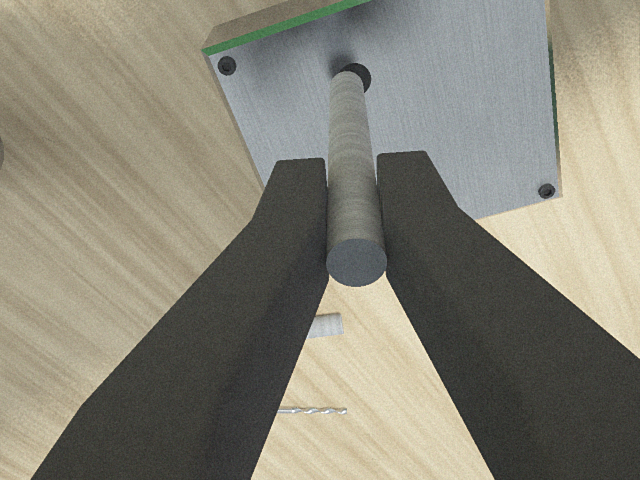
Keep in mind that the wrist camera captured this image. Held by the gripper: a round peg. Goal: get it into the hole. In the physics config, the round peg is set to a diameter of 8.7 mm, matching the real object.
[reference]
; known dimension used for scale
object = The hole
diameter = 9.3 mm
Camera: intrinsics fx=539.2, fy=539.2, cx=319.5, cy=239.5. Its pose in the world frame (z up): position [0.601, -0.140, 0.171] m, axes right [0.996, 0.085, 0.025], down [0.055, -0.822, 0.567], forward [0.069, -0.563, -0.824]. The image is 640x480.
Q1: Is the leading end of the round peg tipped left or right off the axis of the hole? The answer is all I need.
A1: Right
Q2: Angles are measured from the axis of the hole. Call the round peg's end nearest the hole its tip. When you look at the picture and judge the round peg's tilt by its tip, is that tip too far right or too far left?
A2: The tip is too far right.
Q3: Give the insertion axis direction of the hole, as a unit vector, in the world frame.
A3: [0.00, 0.00, -1.00]
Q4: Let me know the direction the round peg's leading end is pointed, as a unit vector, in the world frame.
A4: [0.05, 0.00, -1.00]
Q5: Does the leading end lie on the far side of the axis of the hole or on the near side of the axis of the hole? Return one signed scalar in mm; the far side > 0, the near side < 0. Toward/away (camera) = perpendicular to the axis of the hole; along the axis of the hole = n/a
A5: -1.1
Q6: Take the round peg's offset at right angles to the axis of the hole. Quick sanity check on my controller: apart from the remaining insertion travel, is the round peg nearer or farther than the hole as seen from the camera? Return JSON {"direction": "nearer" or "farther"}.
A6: {"direction": "nearer"}
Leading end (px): [346, 88]
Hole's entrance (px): [354, 80]
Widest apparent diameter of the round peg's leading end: 34 px
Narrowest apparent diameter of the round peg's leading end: 33 px
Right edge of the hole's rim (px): [370, 76]
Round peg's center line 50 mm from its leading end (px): [351, 180]
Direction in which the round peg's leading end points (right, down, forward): [0.02, -0.57, 0.82]
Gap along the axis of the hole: 7.8 mm
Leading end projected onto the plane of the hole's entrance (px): [344, 78]
